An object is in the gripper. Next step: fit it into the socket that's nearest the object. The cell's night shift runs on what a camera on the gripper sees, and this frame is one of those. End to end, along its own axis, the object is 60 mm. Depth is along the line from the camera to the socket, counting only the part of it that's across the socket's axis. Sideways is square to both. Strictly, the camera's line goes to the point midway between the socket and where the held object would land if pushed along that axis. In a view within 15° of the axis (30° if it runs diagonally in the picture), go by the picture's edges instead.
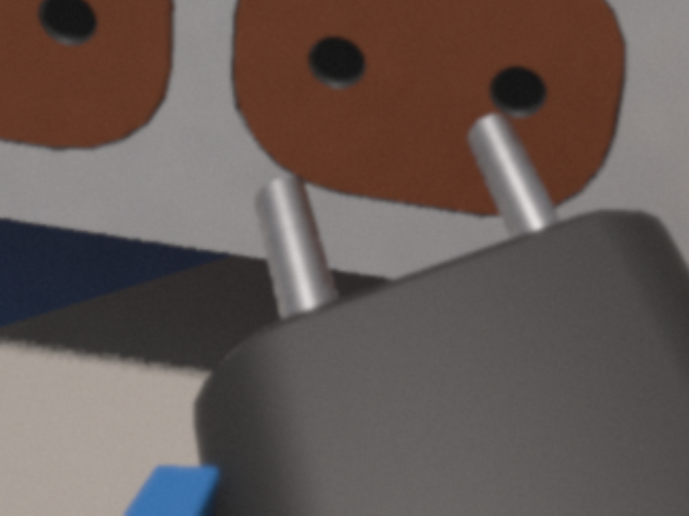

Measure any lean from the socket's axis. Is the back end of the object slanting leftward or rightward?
It slants rightward.

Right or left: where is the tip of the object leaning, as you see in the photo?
left

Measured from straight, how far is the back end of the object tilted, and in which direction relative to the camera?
3°, away from the camera

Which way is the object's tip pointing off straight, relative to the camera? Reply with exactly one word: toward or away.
toward

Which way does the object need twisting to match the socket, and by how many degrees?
Clockwise, 9°

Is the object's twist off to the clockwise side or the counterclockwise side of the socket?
counterclockwise

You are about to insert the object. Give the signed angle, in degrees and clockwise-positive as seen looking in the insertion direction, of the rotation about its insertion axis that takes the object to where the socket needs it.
+9°
